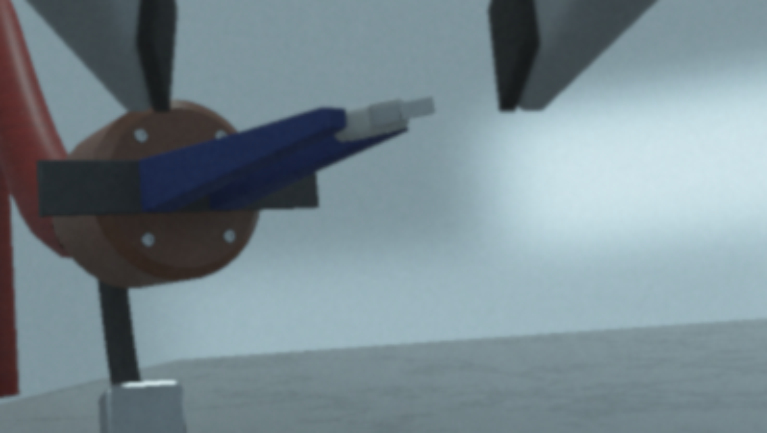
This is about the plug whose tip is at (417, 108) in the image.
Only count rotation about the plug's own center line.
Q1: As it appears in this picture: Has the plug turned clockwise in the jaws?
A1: no
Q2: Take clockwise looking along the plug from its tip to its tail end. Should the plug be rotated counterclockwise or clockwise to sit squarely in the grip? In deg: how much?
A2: clockwise, 11°
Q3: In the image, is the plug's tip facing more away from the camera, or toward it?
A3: toward
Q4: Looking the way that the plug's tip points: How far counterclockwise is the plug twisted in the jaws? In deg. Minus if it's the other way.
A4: -11
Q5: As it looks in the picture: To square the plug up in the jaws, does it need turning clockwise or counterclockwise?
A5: clockwise
